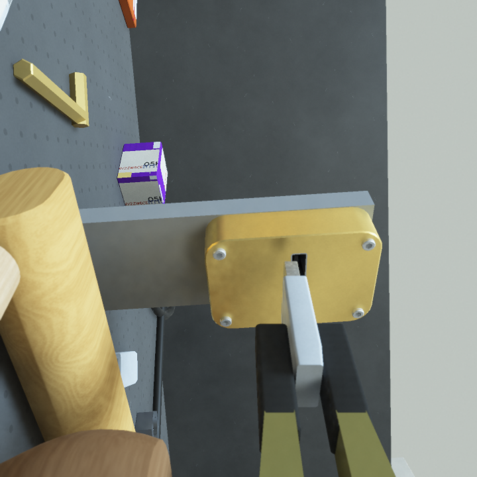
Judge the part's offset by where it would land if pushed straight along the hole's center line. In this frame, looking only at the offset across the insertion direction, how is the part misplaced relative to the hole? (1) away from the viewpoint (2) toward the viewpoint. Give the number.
2

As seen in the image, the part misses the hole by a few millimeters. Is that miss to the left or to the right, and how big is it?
To the left, 3.7 mm

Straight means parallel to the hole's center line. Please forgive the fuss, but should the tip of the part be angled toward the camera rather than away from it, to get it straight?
Yes

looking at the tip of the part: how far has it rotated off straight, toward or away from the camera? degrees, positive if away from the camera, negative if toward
+7.0°
